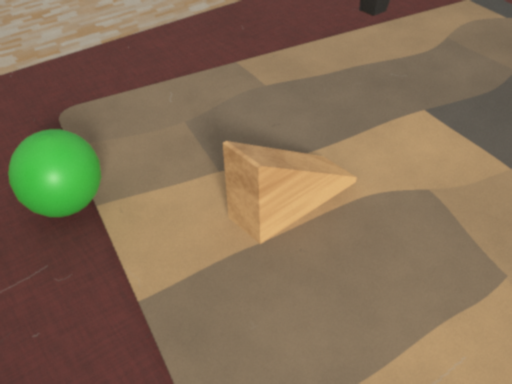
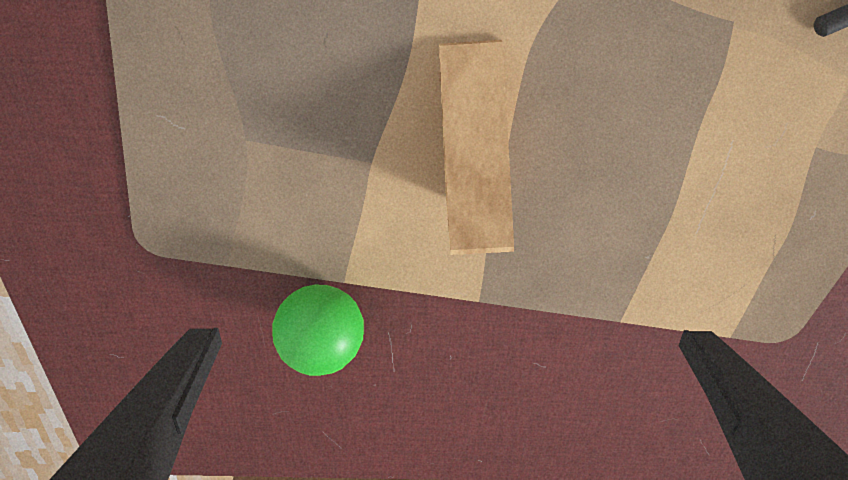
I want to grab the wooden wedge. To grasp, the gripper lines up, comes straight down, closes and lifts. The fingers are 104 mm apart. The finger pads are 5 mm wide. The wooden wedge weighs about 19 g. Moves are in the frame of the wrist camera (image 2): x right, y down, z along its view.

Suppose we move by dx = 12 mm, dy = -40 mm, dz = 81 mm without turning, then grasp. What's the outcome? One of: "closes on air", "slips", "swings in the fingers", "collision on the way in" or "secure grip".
secure grip

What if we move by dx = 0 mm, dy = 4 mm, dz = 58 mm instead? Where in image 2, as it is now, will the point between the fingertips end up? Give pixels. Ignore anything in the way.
(442, 317)

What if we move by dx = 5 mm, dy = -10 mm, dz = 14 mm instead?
(469, 287)

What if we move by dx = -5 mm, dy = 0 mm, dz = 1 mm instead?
(427, 335)
